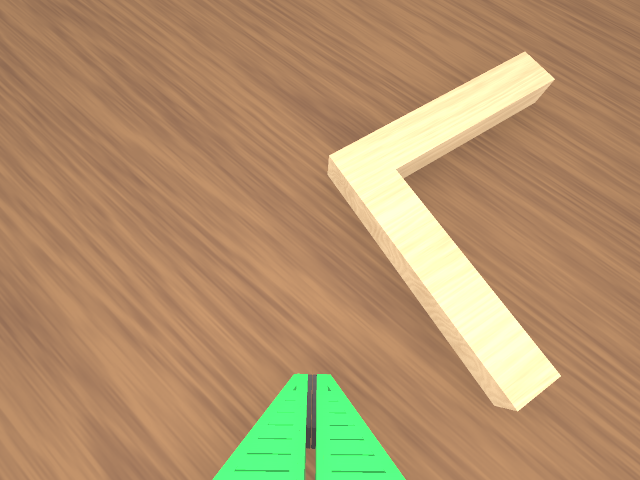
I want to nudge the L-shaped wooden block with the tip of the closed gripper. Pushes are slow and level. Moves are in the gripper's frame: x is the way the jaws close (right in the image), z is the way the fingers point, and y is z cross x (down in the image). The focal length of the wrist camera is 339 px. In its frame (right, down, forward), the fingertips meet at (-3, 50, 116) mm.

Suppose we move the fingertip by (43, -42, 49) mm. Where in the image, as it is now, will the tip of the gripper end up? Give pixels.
(421, 214)

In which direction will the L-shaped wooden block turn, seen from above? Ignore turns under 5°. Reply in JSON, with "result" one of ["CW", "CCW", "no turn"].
{"result": "no turn"}

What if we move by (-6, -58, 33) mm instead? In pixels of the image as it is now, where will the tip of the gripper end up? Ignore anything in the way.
(297, 189)
